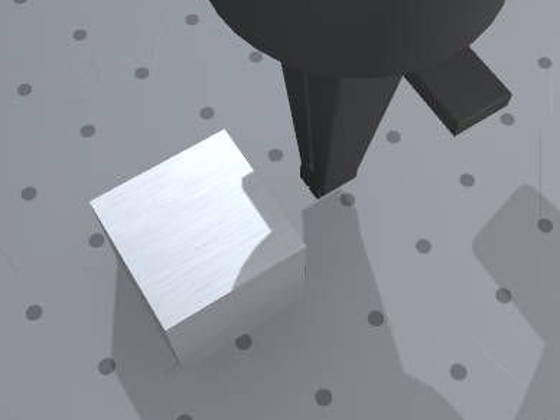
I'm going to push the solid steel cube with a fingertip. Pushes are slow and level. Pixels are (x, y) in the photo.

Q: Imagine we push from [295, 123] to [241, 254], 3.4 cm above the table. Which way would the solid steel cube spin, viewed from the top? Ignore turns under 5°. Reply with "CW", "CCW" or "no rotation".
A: CW
